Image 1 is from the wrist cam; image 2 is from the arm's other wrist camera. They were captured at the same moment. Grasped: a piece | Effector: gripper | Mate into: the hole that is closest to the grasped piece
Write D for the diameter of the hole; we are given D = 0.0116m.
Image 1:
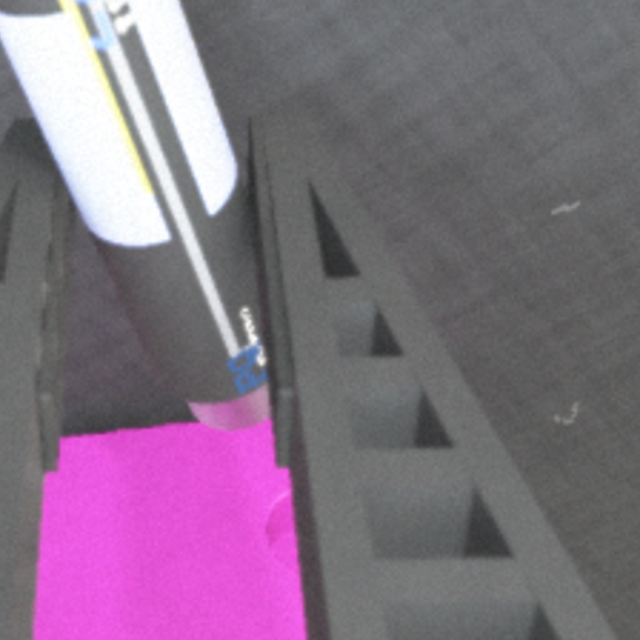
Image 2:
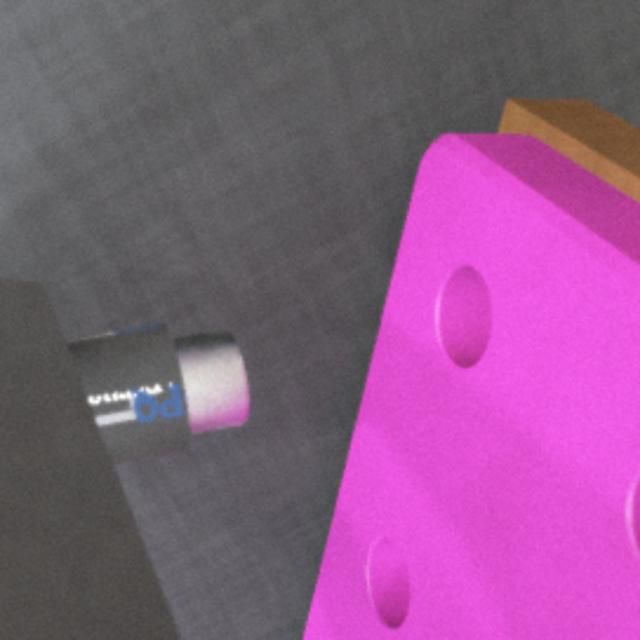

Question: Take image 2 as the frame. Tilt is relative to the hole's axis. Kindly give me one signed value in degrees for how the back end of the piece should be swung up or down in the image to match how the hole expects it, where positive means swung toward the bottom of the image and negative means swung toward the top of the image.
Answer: -9°

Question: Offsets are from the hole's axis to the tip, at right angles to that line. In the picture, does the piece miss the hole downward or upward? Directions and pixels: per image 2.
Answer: It misses downward in the picture.

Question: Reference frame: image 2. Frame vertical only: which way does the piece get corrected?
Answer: Toward the top

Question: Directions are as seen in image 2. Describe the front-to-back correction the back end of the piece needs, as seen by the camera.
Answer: Leaning toward the camera

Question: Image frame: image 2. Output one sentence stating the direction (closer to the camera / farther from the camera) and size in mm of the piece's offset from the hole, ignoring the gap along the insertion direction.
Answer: The piece is 3.9 mm farther from the camera.

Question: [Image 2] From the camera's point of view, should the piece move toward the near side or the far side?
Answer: Toward the near side.

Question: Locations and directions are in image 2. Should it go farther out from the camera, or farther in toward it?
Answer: Farther in toward the camera, 3.9 mm.
